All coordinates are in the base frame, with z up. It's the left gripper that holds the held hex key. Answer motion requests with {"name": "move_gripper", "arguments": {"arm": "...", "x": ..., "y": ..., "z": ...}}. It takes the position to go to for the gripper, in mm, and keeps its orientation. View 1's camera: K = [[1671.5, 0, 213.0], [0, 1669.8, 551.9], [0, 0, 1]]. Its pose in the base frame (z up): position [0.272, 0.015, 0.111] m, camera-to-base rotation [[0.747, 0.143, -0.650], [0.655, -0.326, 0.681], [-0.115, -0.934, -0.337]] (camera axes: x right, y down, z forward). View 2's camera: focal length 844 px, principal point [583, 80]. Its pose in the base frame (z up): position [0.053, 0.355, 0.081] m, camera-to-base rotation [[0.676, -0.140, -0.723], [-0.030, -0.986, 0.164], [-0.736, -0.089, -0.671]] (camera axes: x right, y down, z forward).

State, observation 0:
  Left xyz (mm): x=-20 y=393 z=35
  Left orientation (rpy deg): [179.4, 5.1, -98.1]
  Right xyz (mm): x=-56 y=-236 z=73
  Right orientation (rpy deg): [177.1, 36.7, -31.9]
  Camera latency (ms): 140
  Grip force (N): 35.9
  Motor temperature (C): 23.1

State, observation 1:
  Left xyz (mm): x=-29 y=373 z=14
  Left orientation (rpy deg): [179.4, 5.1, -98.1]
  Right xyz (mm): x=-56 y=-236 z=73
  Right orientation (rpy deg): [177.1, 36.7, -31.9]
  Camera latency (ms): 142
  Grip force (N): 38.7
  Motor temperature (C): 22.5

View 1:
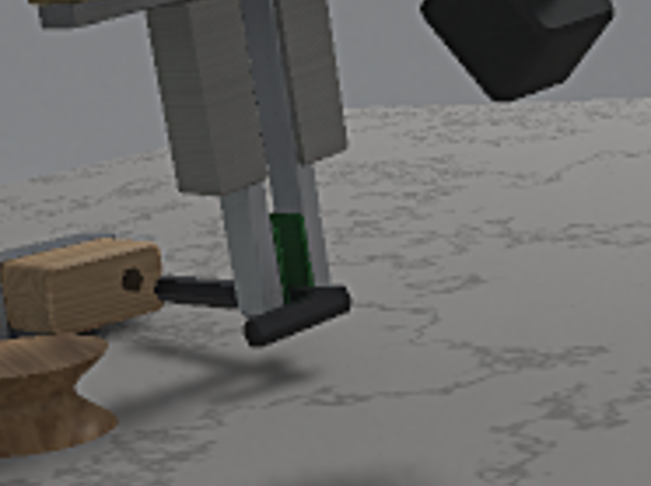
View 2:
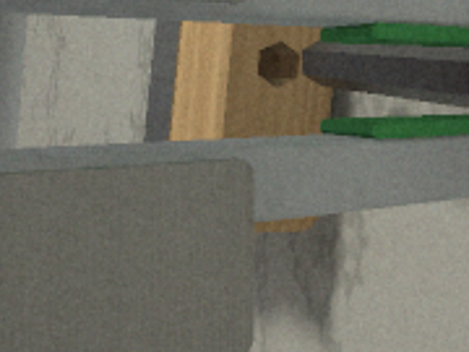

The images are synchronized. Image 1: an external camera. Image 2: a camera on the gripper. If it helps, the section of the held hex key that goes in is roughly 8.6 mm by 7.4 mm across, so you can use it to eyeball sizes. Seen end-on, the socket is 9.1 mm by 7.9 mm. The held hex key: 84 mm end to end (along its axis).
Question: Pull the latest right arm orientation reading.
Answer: [177.1, 36.7, -31.9]

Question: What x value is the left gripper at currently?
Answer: -29 mm

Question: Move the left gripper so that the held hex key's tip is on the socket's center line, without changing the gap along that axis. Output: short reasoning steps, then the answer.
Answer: Now at x=-29 y=373 z=14
Move by x=0 y=-1 z=1
x: -29 + 0 = -29
y: 373 - 1 = 372
z: 14 + 1 = 15
=> {"name": "move_gripper", "arguments": {"arm": "left", "x": -29, "y": 372, "z": 15}}
